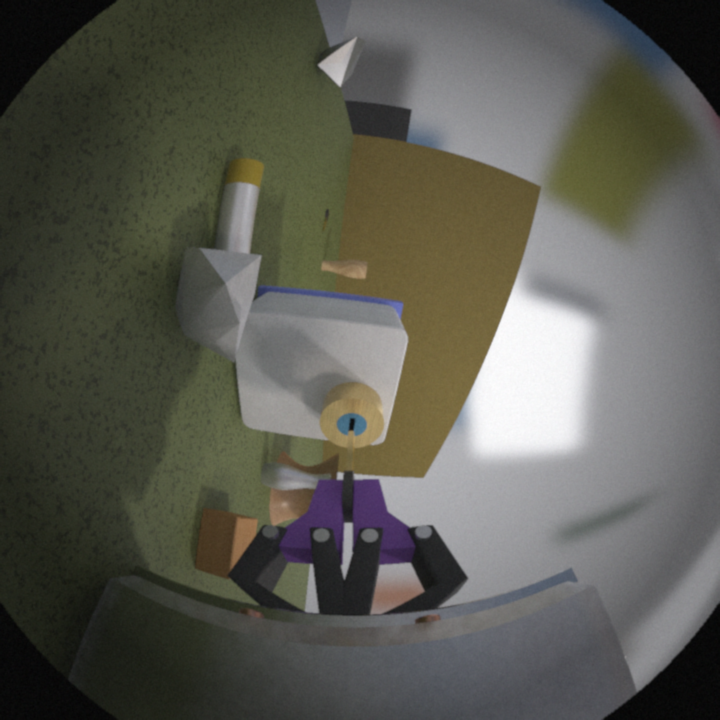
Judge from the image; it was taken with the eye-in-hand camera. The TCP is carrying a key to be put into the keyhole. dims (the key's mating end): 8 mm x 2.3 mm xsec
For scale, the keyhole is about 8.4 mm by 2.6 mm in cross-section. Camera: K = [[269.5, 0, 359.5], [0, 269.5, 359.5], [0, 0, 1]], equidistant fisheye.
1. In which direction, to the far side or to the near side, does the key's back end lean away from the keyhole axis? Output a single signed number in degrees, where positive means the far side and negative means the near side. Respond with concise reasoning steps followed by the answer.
Tip at [351, 432]
30 mm back along its center line: [349, 489]
If it were straight, that would be at [349, 486]
The difference has a component of 3.5 px to the far side
At about 1.63 px/mm, that's 3.5 / 1.63 = 2.1 mm
Its back end leans asin(2.1 / 30) = 4° that way, so its tip points to the near side
So: +4
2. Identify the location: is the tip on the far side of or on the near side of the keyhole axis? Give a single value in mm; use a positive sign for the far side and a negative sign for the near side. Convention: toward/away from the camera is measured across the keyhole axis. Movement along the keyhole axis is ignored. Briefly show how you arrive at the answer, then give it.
Tip at [351, 432], keyhole at [351, 425]
Gap along the axis ≈ 5.9 mm
Pushed straight in, it lands at [352, 423]
Its miss has a component of 1.1 px to the near side
Scale that way ≈ 1.67 px/mm
Offset = 1.1 / 1.67 = 0.7 mm
So: -0.7
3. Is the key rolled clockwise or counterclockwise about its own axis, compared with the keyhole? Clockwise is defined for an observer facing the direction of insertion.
counterclockwise
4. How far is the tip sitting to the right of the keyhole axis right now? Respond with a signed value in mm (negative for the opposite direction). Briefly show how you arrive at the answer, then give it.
Tip at [351, 432], keyhole at [351, 425]
Gap along the axis ≈ 5.9 mm
Pushed straight in, it lands at [352, 423]
Its miss has a component of 0.2 px right
Scale that way ≈ 2.19 px/mm
Offset = 0.2 / 2.19 = 0.1 mm
So: +0.1
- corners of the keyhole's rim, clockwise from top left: [350, 417], [355, 418], [353, 432], [348, 431]
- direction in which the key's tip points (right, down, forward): [0.00, -0.50, 0.87]
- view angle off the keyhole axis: 40 degrees
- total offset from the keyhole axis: 0.7 mm
